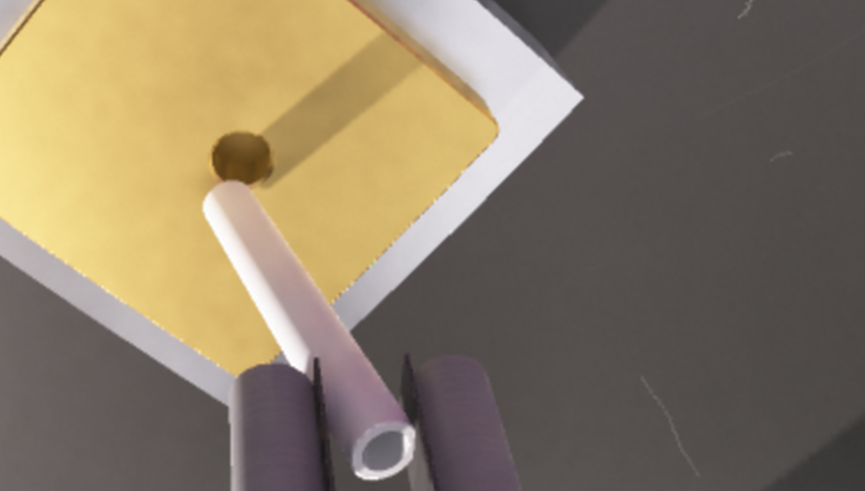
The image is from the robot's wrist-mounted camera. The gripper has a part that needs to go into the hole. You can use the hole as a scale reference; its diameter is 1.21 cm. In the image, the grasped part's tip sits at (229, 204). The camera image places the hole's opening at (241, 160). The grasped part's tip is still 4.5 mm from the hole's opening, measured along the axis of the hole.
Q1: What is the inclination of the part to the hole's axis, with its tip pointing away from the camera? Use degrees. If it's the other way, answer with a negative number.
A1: 1
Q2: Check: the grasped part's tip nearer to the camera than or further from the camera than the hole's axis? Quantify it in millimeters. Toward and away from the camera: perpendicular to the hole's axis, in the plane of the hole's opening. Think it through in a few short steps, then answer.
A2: Tip at (229, 204), hole at (241, 160)
Gap along the axis ≈ 4.5 mm
Pushed straight in, it lands at (228, 194)
Its miss has a component of 32.3 px further from the camera
Scale that way ≈ 4.4 px/mm
Offset = 32.3 / 4.4 = 7.3 mm
So: 7.3 mm further
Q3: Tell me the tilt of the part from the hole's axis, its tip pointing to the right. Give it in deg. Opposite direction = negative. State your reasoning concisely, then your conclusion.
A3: Tip at (229, 204)
50 mm back along its center line: (311, 334)
If it were straight, that would be at (235, 349)
The difference has a component of 77.0 px to the right
At about 6.19 px/mm, that's 77.0 / 6.19 = 12.4 mm
Its back end leans asin(12.4 / 50) = 14° that way, so its tip points to the left
So: -14
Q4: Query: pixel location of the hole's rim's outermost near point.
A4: (240, 133)
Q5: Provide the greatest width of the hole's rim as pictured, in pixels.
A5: 60
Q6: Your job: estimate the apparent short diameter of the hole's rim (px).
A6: 53
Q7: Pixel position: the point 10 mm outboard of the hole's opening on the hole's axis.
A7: (243, 183)
